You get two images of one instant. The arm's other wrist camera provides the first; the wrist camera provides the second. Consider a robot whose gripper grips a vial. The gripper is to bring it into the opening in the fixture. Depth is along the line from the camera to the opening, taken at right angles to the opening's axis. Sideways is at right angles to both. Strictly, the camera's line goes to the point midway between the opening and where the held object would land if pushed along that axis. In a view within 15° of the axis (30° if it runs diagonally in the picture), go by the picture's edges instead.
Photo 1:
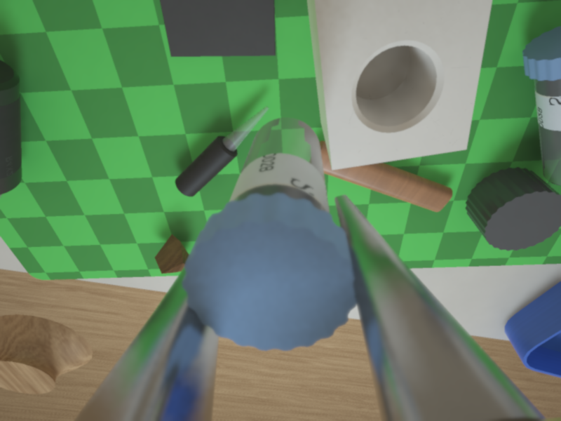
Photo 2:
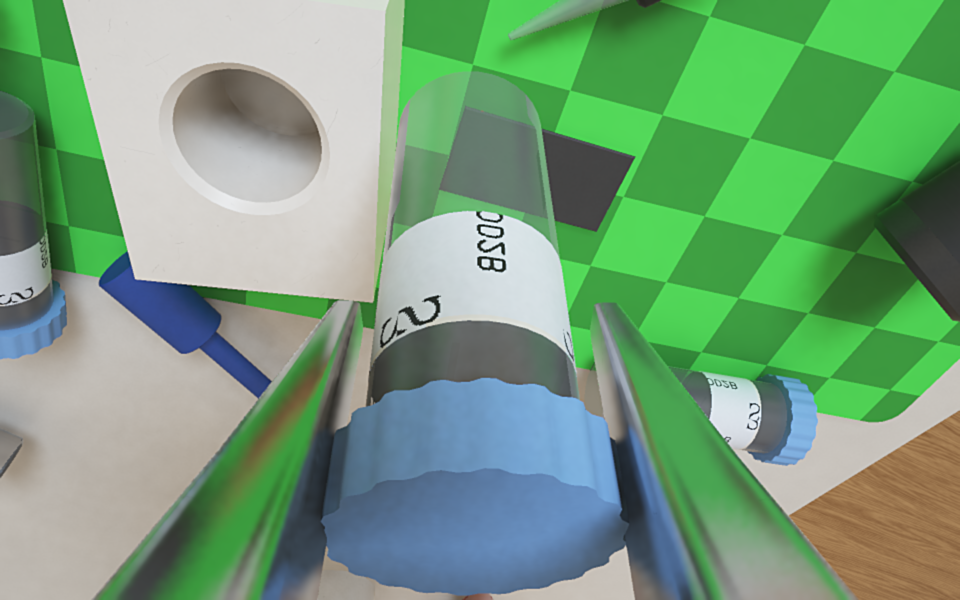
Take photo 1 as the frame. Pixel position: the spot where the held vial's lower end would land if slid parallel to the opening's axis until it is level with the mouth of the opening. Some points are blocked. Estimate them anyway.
(286, 140)
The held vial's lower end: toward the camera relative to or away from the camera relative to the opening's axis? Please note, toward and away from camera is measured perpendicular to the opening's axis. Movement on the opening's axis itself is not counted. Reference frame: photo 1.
Away
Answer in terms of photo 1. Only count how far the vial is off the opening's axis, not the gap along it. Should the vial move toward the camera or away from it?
toward
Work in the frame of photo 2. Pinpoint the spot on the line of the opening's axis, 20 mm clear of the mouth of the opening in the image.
(213, 201)
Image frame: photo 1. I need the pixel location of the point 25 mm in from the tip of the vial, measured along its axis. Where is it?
(282, 180)
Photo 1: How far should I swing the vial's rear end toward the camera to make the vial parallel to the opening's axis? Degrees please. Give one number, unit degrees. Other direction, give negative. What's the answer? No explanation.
-7.2
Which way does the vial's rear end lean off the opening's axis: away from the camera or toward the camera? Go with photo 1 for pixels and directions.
Toward
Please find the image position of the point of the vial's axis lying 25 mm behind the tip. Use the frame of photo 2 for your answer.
(471, 230)
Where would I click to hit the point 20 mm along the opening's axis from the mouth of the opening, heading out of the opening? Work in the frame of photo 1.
(415, 111)
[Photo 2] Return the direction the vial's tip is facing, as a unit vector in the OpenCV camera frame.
[-0.02, -0.74, 0.67]
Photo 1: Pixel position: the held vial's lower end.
(286, 150)
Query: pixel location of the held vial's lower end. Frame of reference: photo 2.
(469, 134)
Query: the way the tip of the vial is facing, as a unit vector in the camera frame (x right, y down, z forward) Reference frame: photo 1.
[0.06, -0.51, 0.86]
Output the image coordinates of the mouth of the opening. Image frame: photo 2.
(245, 144)
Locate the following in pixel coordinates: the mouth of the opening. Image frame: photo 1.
(397, 90)
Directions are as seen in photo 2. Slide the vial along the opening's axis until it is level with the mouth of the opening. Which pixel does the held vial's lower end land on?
(470, 113)
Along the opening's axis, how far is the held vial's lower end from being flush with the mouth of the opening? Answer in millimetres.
8 mm
